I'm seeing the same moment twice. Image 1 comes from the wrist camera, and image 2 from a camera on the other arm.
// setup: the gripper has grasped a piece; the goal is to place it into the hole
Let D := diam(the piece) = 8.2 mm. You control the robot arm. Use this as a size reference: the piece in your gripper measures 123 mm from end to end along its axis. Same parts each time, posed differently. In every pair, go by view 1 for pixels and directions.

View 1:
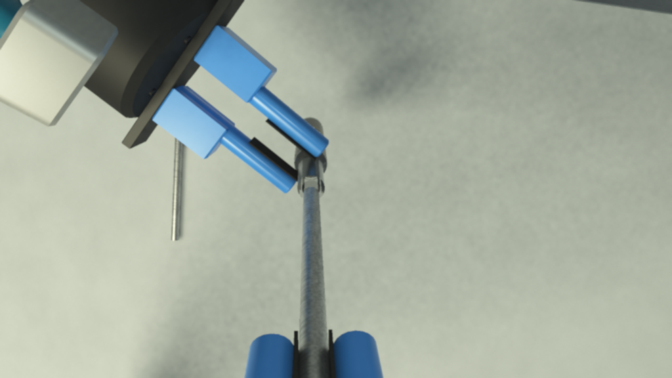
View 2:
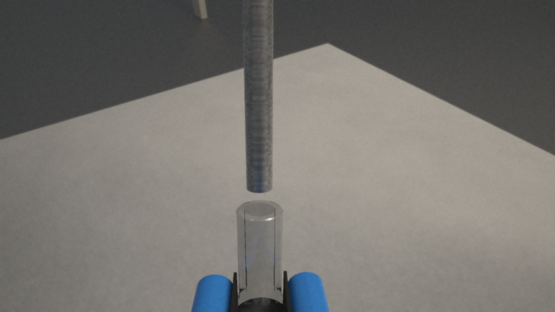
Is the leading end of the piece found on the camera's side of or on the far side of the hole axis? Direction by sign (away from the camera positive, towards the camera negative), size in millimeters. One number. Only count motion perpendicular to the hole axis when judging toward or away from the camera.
0
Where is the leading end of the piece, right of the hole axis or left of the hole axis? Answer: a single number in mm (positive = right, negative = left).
0
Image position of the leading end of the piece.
[311, 194]
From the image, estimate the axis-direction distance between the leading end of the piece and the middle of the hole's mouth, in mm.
7 mm

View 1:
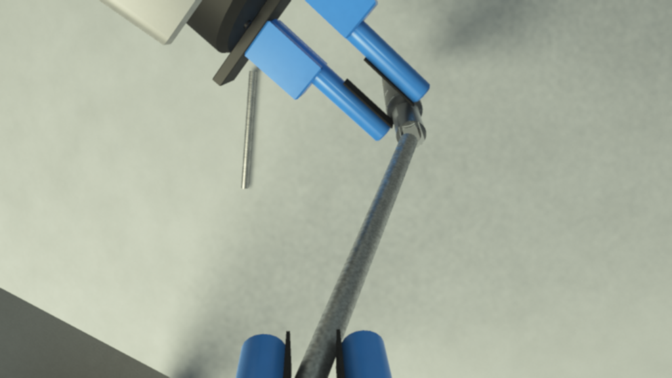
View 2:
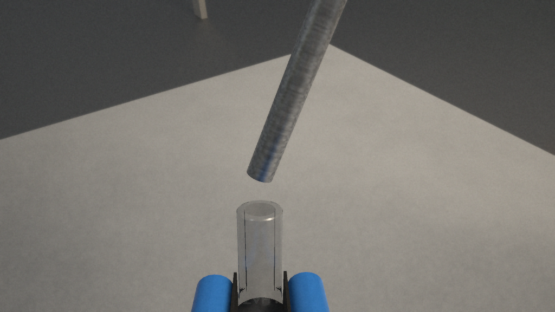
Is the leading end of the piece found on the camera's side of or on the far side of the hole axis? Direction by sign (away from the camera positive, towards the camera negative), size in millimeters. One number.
-3
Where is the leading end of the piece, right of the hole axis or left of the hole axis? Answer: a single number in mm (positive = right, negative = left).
-2
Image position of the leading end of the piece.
[408, 140]
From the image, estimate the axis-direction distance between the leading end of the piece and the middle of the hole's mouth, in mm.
13 mm

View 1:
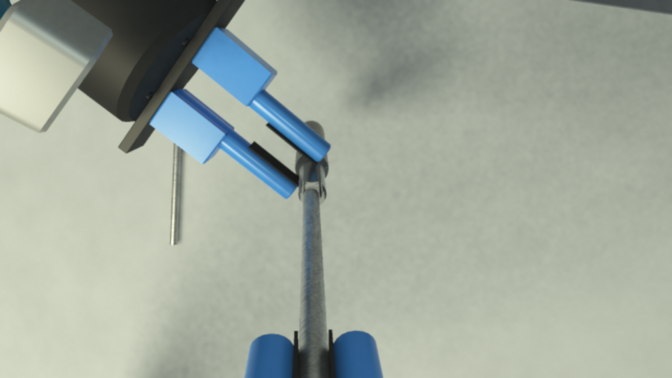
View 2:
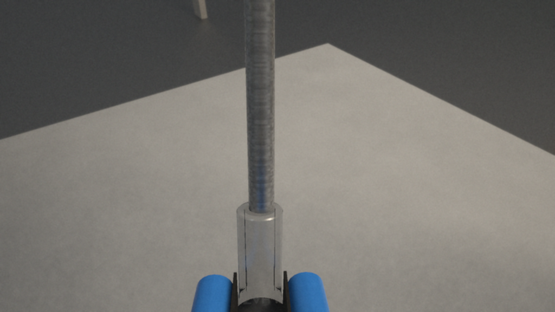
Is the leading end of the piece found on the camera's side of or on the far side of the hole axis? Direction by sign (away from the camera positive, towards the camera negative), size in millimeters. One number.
0
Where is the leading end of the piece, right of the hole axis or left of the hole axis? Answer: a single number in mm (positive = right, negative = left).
-1
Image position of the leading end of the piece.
[311, 195]
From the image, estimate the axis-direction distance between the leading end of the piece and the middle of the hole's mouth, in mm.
1 mm

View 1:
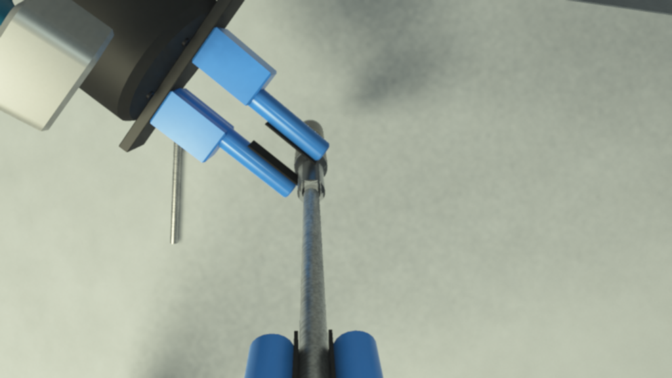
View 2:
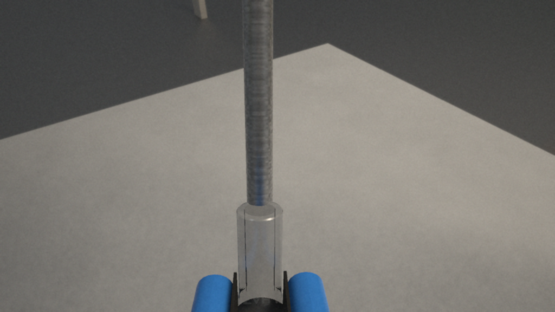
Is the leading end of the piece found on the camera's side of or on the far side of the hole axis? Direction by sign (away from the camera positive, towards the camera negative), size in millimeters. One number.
0
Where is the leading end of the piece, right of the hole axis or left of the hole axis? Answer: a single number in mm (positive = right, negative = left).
0
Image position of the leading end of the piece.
[311, 195]
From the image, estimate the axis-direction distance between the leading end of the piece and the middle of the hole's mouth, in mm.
3 mm

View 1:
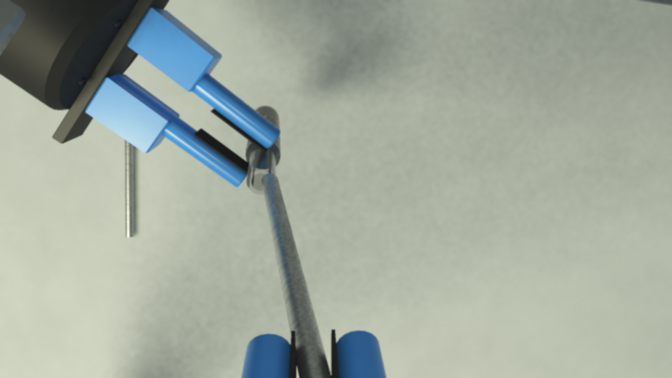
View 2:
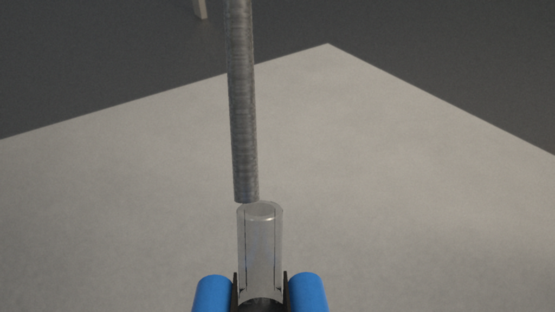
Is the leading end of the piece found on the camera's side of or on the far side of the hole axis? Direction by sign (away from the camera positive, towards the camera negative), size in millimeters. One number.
-2
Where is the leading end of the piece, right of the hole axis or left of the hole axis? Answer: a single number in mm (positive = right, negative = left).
4
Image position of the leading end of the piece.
[269, 180]
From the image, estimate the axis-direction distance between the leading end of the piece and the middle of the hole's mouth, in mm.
2 mm
